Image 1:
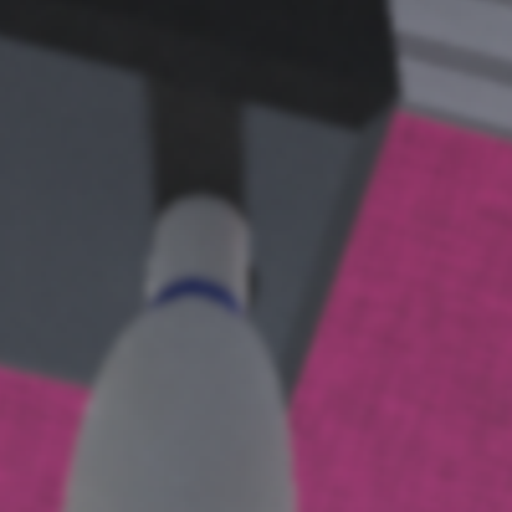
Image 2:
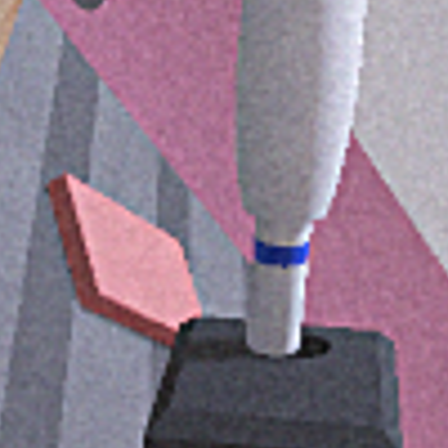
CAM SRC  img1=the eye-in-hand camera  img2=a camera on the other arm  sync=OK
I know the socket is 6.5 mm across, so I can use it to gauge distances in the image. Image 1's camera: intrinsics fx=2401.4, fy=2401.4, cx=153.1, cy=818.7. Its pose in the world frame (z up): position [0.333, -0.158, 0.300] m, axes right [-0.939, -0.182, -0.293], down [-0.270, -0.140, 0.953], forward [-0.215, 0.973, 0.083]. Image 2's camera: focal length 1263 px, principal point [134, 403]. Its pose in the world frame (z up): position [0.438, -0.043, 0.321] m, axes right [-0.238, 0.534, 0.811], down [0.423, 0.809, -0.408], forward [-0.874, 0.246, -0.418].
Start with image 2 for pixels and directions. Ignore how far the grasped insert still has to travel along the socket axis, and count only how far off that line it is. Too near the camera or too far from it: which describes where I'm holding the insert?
Too near the camera.
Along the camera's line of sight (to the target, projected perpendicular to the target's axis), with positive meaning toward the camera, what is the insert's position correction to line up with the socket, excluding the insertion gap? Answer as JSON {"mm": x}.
{"mm": -1.1}
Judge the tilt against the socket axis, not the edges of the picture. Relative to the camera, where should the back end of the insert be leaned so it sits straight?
Away from the camera
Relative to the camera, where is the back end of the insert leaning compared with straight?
Toward the camera
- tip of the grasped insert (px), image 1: [201, 238]
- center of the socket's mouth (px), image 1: [205, 284]
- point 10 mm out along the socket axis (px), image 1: [205, 364]
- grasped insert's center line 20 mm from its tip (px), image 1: [188, 405]
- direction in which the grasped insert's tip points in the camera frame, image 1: [0.05, -0.66, 0.75]
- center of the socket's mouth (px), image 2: [300, 344]
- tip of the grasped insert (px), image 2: [271, 344]
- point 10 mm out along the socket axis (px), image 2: [308, 260]
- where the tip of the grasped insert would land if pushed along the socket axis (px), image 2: [271, 346]
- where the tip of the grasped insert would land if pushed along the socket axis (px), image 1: [201, 236]
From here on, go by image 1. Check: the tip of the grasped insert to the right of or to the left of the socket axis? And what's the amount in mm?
left, 0.2 mm
